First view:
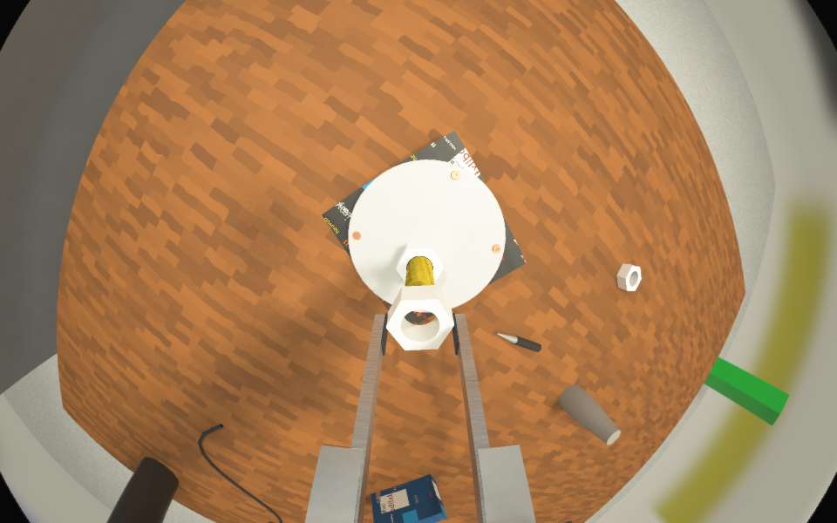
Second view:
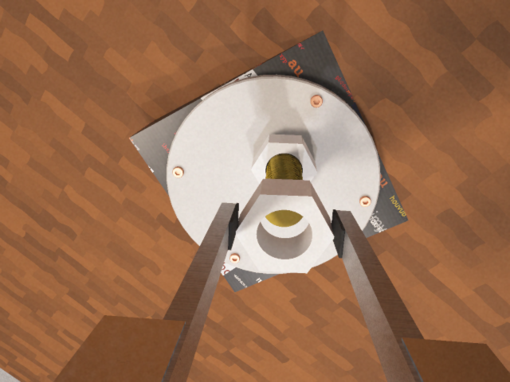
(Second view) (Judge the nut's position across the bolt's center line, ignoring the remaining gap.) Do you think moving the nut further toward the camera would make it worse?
Yes
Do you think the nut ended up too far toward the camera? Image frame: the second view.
Yes
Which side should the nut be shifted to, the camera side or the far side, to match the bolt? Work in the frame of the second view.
The far side, 4 mm.
